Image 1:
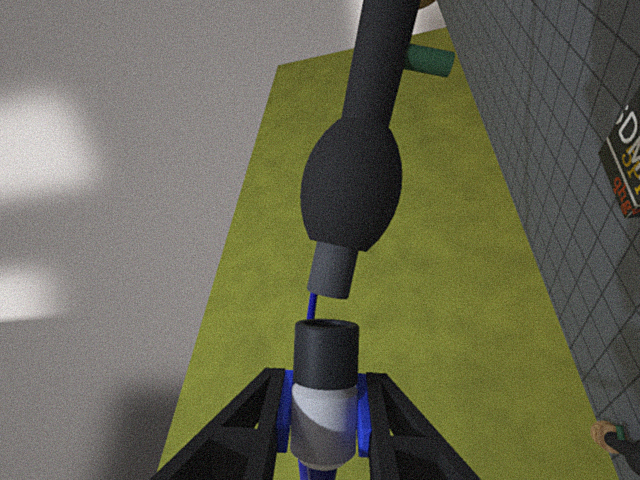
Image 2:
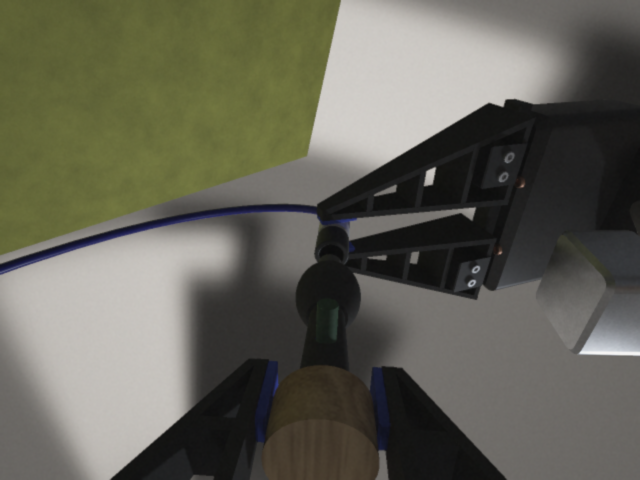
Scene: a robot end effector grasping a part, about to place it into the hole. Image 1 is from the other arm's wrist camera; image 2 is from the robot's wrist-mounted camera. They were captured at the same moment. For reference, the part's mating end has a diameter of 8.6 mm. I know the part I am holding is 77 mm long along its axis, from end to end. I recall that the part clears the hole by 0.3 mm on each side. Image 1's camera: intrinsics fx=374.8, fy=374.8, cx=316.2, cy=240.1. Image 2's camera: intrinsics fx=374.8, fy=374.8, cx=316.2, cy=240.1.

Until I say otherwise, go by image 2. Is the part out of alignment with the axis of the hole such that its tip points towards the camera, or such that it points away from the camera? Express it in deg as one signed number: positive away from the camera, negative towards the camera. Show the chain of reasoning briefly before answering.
If it were straight, the part would be seen about 36° from end-on
It's seen about 25° from end-on
Its rear end leans 36 - 25 = 11° towards the camera, so its tip points away from the camera
Answer: 11
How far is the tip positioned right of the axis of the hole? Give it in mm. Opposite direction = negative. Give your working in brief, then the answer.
Tip at (329, 264), hole at (331, 255)
Gap along the axis ≈ 5.7 mm
Pushed straight in, it lands at (330, 255)
Its miss has a component of 0.6 px left
Scale that way ≈ 2.7 px/mm
Offset = 0.6 / 2.7 = 0.2 mm
Answer: -0.2
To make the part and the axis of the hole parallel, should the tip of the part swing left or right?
right
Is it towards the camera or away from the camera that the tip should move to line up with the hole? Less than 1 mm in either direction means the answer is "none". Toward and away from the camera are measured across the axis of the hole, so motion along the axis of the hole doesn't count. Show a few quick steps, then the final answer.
Image 2: tip at (329, 264), hole at (331, 255)
Image 1: tip at (327, 294), hole at (327, 323)
Let g be the gap along the axis, d the offset away from image 2's camera, and s the offset to the right in image 2
s ≈ -0.2 mm
In image 2 it looks 3.4 mm out along the axis: 0.57 g + 0.82 d = 3.4
In image 1 it looks 5.6 mm out along the axis: 0.99 g + 0.01 d - 0.16 s = 5.6
Solving: g = 5.6 mm, d = 0.2 mm
Answer: none
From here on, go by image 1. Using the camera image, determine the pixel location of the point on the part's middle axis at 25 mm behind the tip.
(353, 172)
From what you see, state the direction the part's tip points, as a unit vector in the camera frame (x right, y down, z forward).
[-0.21, 0.98, -0.01]
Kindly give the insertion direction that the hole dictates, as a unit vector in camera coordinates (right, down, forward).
[-0.04, 1.00, -0.06]
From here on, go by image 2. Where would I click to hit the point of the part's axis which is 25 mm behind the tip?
(327, 300)
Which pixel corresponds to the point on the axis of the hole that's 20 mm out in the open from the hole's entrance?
(327, 289)
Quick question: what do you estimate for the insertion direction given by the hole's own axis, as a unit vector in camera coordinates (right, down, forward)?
[0.10, -0.53, 0.84]
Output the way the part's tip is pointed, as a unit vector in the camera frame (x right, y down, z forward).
[0.05, -0.37, 0.93]
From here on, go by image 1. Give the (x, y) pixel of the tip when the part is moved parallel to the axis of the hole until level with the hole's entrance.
(326, 323)
